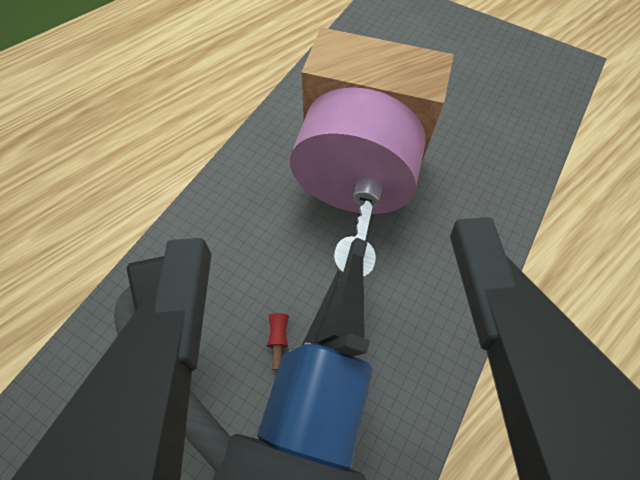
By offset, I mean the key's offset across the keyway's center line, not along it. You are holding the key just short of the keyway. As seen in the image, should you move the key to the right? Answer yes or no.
No
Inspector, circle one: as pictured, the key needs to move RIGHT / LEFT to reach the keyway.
Left
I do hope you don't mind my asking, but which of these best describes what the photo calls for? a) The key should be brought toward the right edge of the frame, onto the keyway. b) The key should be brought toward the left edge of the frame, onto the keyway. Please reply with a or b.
b
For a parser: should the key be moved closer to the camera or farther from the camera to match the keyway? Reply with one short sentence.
It should be moved farther from the camera.
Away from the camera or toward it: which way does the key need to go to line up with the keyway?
away
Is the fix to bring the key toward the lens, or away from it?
Away from the lens, 5.5 mm.
